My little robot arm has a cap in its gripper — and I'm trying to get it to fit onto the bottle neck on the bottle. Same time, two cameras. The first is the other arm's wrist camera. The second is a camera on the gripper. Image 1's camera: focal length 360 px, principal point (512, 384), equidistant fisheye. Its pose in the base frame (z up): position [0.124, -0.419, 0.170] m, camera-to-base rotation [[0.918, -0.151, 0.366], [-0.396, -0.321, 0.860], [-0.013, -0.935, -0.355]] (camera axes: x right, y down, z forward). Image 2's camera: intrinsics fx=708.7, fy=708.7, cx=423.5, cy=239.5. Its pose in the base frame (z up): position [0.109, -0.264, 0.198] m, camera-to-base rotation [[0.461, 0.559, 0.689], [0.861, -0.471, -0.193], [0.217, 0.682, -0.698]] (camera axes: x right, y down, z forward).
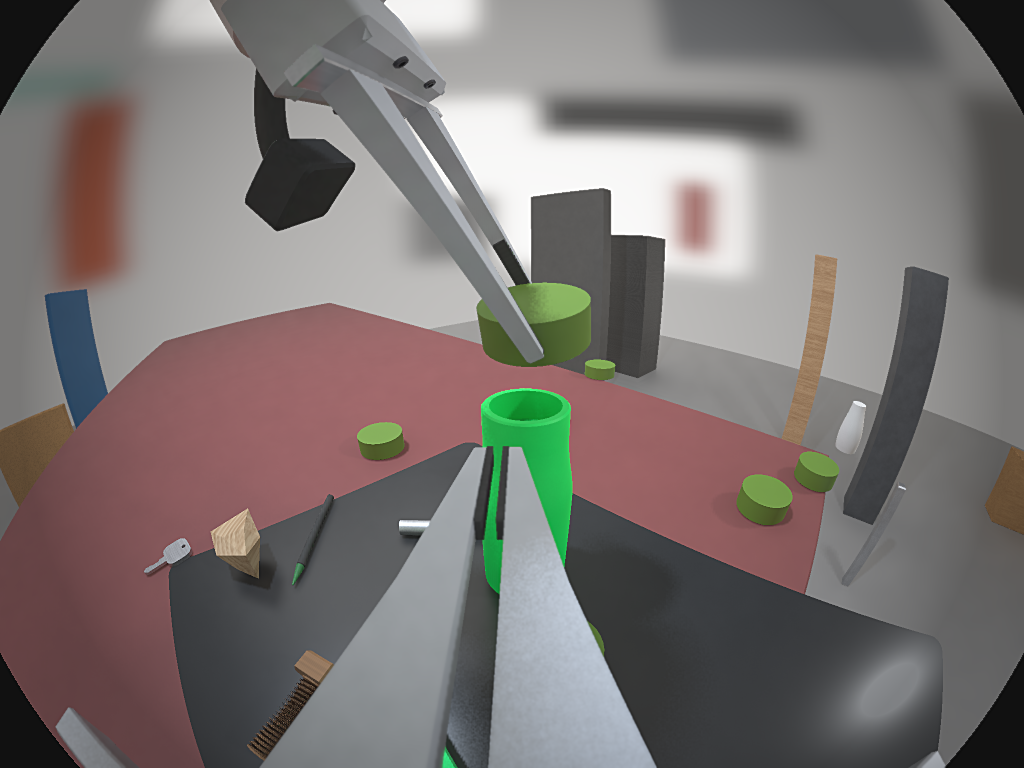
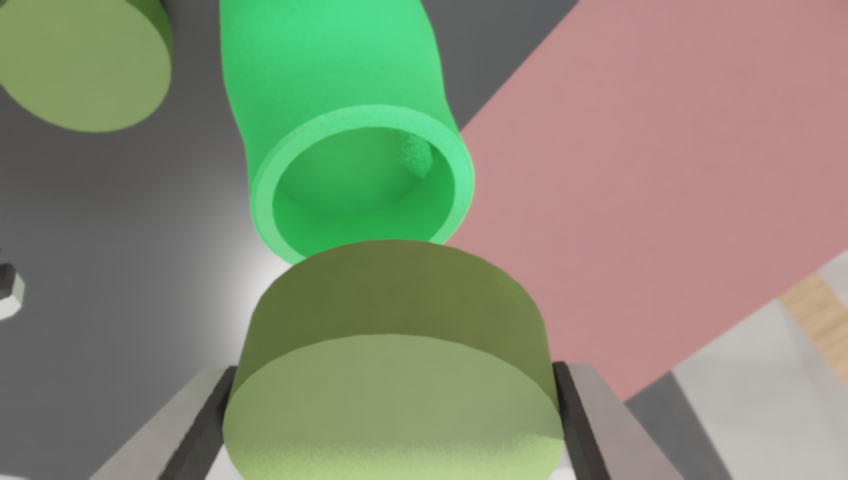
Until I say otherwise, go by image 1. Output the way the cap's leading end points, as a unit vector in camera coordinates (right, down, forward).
[0.11, 0.83, 0.55]
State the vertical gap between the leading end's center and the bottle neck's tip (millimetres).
29 mm
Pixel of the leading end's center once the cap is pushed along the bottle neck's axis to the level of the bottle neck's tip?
(536, 404)
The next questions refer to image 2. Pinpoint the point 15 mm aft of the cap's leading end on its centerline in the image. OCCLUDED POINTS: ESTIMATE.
(394, 438)
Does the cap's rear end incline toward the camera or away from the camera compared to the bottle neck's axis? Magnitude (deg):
Toward, 6 degrees
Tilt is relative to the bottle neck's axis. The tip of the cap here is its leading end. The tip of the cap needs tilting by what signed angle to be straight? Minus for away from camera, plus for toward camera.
+6°
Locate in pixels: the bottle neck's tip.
(366, 203)
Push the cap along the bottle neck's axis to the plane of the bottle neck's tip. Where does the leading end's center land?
(366, 222)
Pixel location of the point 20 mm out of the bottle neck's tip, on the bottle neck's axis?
(387, 289)
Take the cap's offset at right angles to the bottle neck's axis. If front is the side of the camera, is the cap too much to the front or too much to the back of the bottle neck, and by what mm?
Too much to the back, 4 mm.
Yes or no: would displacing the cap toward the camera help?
Yes
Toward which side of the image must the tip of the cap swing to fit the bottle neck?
Left
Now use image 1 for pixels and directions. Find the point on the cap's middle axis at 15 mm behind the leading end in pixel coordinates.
(533, 304)
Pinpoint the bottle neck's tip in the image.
(525, 404)
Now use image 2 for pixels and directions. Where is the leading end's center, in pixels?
(398, 351)
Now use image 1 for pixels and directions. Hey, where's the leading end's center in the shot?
(536, 339)
